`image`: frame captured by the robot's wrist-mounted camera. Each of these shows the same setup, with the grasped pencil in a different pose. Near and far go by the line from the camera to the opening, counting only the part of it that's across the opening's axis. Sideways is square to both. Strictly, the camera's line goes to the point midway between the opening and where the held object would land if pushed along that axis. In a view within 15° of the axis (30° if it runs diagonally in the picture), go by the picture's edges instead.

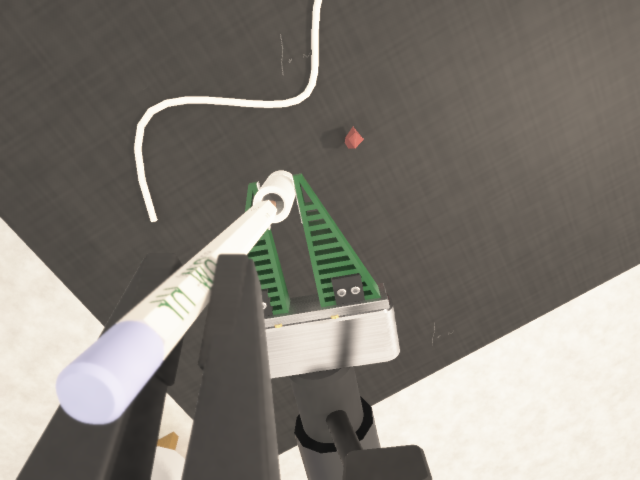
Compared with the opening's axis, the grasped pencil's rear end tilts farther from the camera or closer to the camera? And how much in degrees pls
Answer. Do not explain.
closer, 2°
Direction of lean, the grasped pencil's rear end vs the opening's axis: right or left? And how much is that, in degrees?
left, 4°
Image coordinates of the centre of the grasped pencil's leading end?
(274, 201)
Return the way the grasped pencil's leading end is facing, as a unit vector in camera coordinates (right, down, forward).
[0.08, -0.28, 0.96]

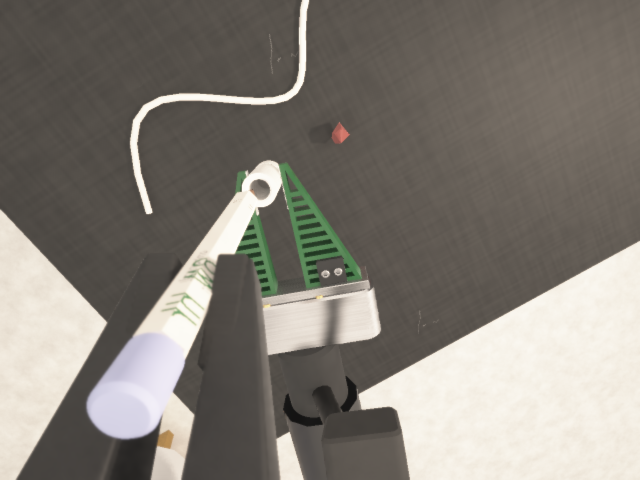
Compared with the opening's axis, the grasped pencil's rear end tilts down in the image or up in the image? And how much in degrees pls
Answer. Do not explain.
0°
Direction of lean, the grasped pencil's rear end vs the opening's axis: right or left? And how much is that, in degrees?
right, 2°
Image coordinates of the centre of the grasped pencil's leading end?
(252, 190)
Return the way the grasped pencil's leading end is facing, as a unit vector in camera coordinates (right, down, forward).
[-0.03, -0.34, 0.94]

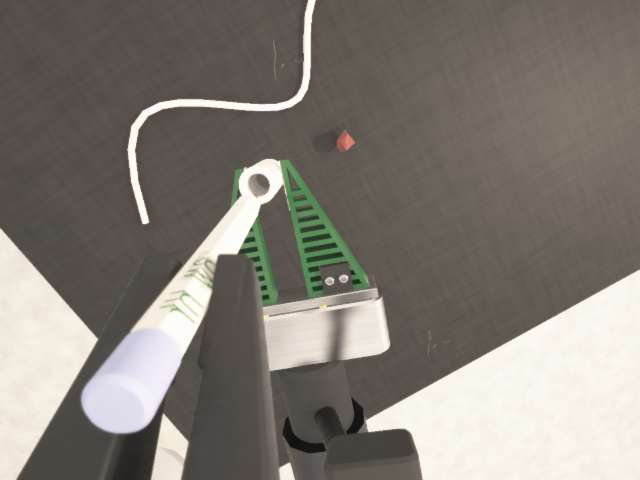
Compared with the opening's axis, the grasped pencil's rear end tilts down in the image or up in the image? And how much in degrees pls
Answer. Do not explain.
down, 2°
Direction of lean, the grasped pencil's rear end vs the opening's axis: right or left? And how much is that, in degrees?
right, 2°
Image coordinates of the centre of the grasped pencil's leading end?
(256, 194)
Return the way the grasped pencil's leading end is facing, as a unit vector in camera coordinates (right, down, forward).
[-0.01, -0.32, 0.95]

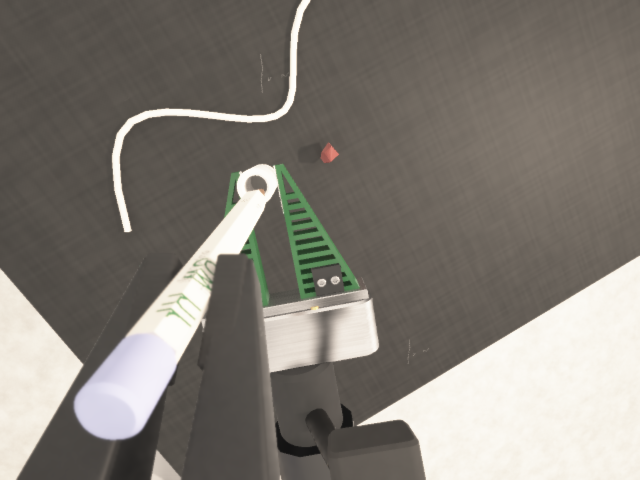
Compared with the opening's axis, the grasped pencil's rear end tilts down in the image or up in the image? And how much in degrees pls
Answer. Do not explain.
down, 7°
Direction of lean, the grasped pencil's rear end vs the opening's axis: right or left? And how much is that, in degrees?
left, 4°
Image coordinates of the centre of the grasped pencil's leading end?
(262, 189)
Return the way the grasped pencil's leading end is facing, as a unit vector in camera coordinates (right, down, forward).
[0.02, -0.34, 0.94]

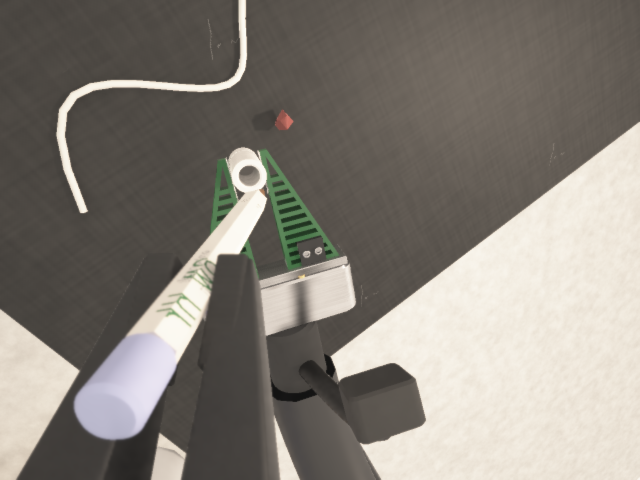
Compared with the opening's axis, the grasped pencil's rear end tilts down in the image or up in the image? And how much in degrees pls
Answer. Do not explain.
up, 1°
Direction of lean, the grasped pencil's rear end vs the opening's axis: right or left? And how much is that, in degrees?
left, 16°
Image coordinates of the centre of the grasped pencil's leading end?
(262, 189)
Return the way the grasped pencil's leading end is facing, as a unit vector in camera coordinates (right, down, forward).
[0.02, -0.34, 0.94]

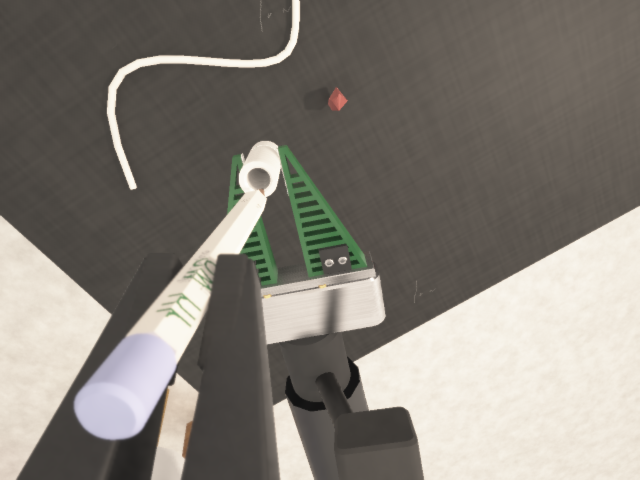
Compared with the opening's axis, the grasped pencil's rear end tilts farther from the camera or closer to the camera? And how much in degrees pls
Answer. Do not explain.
closer, 5°
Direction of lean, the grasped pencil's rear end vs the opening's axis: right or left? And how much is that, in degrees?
left, 5°
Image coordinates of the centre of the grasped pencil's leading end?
(262, 189)
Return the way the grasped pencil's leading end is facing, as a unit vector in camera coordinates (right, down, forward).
[0.02, -0.34, 0.94]
